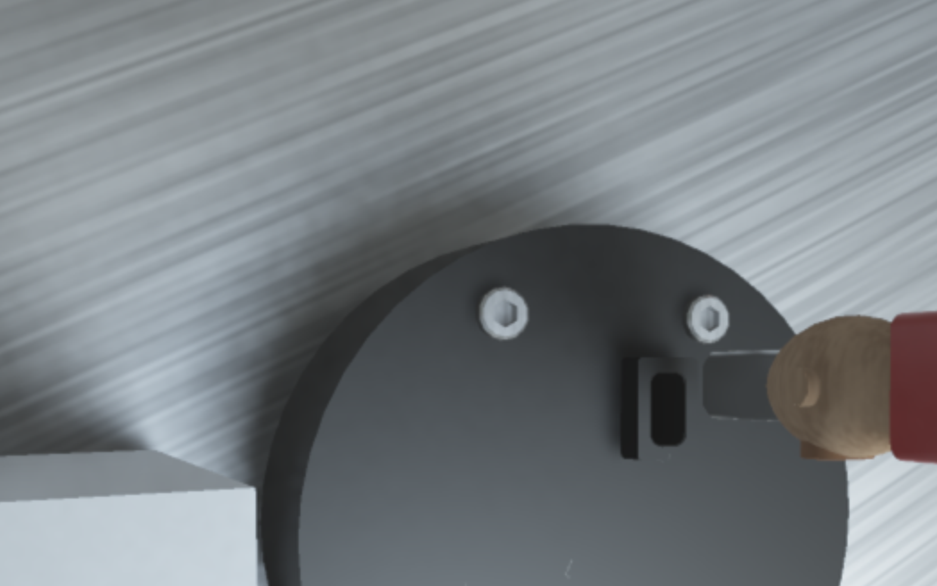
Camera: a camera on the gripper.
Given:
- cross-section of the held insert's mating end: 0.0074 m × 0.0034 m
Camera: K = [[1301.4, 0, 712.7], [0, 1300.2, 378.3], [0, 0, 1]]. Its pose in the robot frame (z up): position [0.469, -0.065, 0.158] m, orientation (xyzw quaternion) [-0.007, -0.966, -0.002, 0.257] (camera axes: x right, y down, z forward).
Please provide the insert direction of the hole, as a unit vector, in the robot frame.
[0.00, 0.00, -1.00]
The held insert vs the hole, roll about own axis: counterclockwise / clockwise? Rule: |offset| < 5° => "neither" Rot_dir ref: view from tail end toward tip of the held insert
neither
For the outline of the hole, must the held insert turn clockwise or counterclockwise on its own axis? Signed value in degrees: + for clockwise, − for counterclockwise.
0
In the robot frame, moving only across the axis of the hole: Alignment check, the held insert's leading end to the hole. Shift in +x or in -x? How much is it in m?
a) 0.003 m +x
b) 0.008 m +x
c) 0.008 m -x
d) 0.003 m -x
a
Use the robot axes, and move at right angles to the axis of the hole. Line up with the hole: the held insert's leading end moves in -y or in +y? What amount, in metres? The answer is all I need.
0.003 m +y
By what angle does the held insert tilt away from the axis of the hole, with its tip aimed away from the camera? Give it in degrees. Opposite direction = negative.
0
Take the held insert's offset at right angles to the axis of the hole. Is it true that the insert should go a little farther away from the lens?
No
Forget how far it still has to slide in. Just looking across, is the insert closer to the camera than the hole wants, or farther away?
farther away
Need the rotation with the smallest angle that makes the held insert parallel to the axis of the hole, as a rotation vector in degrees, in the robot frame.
[0, 0, 0]
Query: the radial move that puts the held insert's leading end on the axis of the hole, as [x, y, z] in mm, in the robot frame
[2.7, 2.7, 0.0]
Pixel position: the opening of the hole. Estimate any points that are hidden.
(668, 408)
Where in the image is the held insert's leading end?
(712, 385)
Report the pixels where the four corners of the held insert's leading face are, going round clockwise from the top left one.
(703, 360), (722, 360), (722, 409), (702, 409)
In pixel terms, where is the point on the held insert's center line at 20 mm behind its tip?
(813, 386)
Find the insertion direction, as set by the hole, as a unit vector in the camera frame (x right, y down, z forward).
[-0.50, 0.00, 0.87]
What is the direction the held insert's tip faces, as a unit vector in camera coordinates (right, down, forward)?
[-0.50, 0.00, 0.87]
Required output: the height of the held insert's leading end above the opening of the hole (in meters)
0.006
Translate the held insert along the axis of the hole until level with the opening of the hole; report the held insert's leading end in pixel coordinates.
(688, 384)
